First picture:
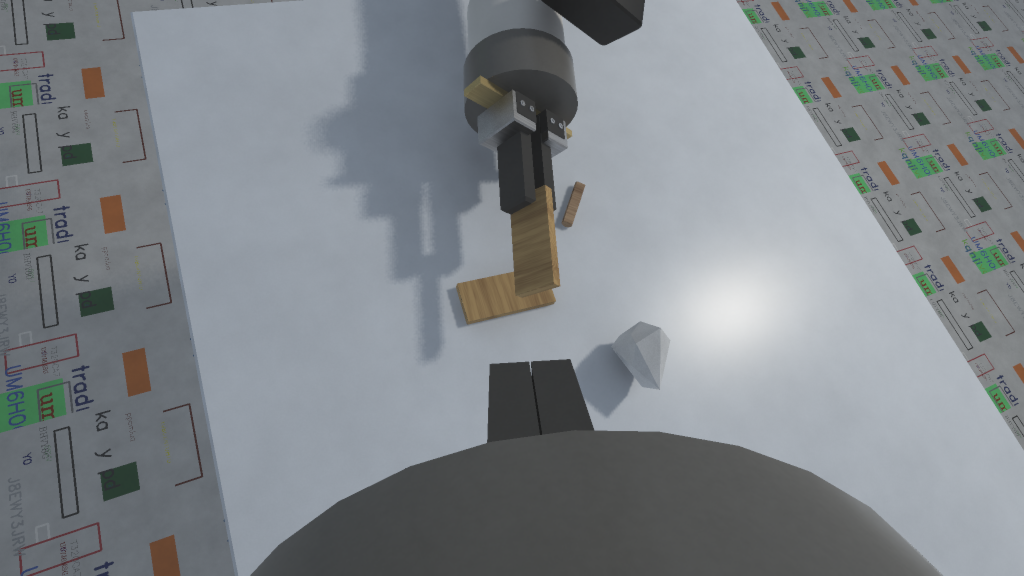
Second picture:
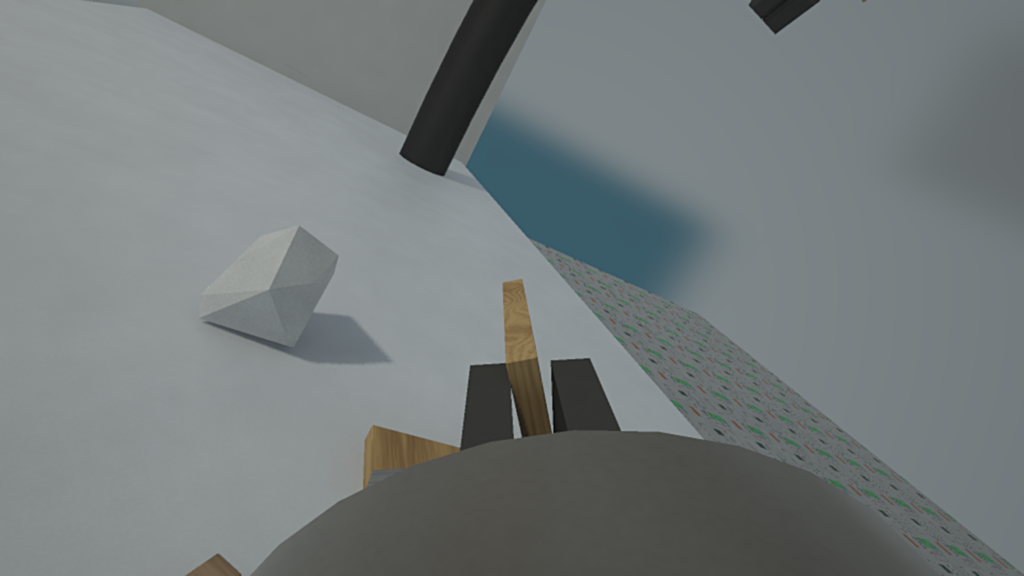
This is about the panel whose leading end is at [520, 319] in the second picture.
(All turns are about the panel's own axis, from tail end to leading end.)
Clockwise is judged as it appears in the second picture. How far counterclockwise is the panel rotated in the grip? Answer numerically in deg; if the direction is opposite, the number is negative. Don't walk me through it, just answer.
8
